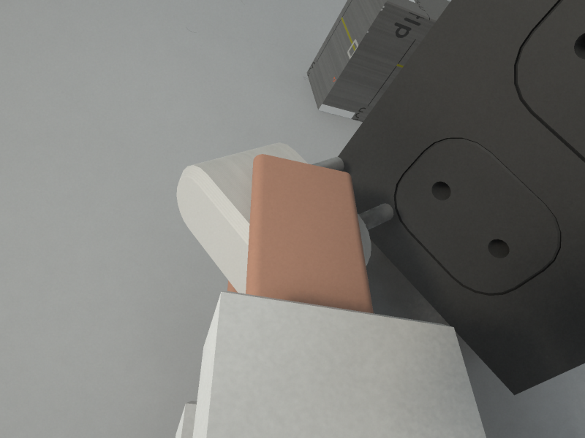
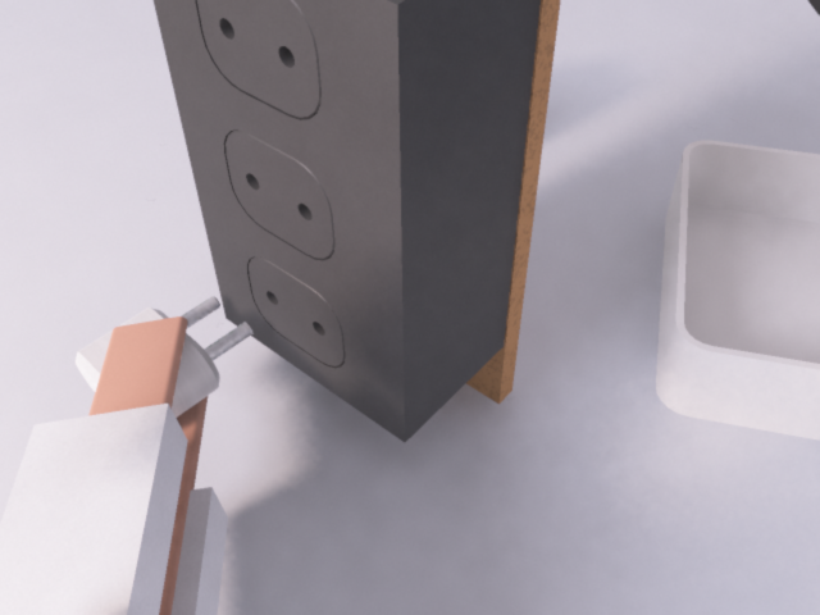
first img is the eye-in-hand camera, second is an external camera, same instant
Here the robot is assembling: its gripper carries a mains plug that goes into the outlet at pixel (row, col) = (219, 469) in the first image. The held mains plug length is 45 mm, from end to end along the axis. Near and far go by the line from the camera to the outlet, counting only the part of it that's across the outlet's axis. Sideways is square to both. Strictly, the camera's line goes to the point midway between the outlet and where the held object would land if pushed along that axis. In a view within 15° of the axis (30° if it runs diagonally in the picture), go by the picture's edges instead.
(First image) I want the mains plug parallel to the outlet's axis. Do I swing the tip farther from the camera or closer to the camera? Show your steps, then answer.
Tip at [362, 186]
30 mm back along its center line: [275, 220]
If it were straight, that would be at [289, 228]
The difference has a component of 8.5 px farther from the camera
At about 3.09 px/mm, that's 8.5 / 3.09 = 2.8 mm
Its tail end leans asin(2.8 / 30) = 5° that way, so its tip points closer to the camera
So: Farther
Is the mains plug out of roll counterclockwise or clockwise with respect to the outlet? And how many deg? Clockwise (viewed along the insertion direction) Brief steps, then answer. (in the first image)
Across its tip, its midline runs from [334, 159] to [393, 216]
Matched to the outlet, that would run from [336, 154] to [390, 221]
So it's rolled about 9° counterclockwise
So: Counterclockwise, 9°
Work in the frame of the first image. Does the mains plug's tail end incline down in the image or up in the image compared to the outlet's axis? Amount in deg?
Up, 7°
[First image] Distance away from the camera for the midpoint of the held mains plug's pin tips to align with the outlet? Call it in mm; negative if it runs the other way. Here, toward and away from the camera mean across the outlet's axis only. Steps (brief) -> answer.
The first image: tip at [362, 186], outlet at [469, 219]
The second image: tip at [233, 313], outlet at [295, 313]
Let g be the gap along the axis, d the offset away from the first image's camera, and s the offset downward in the first image
s ≈ -21.9 mm
In the first image it looks 12.8 mm out along the axis: 0.5 g + 0.85 d + 0.15 s = 12.8
In the second image it looks 15.1 mm out along the axis: 0.9 g + 0.38 d - 0.21 s = 15.1
Solving: g = 4.9 mm, d = 16.0 mm
So: -16.0
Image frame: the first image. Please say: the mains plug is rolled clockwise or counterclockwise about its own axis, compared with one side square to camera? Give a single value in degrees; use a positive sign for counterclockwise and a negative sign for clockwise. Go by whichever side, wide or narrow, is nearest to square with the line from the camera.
33
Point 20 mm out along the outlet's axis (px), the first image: [433, 252]
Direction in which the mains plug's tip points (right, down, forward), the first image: [0.74, -0.30, 0.61]
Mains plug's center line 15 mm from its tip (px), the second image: [192, 340]
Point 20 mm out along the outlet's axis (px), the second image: [243, 353]
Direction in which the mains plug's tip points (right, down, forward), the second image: [0.74, -0.54, 0.41]
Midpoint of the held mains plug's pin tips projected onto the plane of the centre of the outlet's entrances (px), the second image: [244, 305]
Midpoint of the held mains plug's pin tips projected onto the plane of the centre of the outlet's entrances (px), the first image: [372, 181]
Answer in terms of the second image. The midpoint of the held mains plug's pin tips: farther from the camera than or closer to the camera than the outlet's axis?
Farther
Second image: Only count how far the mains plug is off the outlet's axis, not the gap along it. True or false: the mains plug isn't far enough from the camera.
False
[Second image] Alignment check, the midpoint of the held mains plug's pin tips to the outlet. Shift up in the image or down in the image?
Down
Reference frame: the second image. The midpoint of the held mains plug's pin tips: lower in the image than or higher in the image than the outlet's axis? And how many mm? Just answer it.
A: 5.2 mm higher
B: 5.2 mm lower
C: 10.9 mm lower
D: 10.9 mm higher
D
